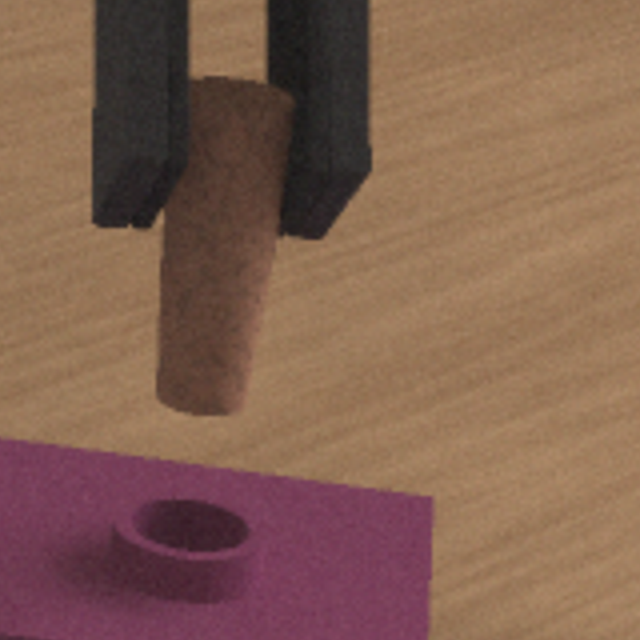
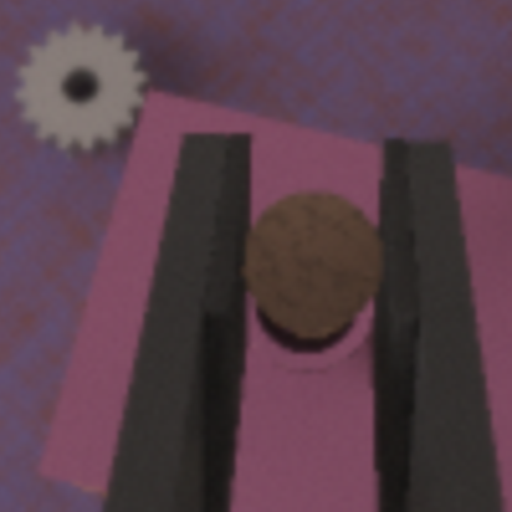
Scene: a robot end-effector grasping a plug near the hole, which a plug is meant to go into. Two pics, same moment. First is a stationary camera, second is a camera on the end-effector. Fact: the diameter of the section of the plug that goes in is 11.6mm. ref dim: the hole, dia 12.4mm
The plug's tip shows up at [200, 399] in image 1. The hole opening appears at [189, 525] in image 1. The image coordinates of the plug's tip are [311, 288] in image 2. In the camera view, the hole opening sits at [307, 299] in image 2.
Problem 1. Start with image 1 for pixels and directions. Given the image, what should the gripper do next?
It's lined up and straight, so guide it straight in.

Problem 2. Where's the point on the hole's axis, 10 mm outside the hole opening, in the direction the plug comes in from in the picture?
[200, 434]

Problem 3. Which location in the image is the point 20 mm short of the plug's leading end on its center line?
[222, 213]

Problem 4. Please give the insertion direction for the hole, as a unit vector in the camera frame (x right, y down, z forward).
[-0.11, 0.97, 0.21]

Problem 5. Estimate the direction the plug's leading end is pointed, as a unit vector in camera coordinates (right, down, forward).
[-0.10, 0.98, 0.19]

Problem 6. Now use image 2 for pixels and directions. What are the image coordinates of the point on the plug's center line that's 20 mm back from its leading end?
[312, 272]

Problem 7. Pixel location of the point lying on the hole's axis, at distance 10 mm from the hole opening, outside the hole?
[307, 291]

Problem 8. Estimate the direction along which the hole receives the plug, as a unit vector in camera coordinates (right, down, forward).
[-0.03, 0.28, 0.96]

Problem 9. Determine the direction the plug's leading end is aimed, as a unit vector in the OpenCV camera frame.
[-0.03, 0.26, 0.97]

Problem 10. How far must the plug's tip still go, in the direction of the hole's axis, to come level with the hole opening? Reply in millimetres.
14 mm

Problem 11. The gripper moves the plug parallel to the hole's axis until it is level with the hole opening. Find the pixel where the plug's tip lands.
[310, 299]

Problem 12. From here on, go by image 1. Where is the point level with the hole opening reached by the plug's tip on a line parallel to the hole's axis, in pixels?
[185, 524]

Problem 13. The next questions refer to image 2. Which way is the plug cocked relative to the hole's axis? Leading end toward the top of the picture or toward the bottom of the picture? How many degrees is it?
Up, 1°
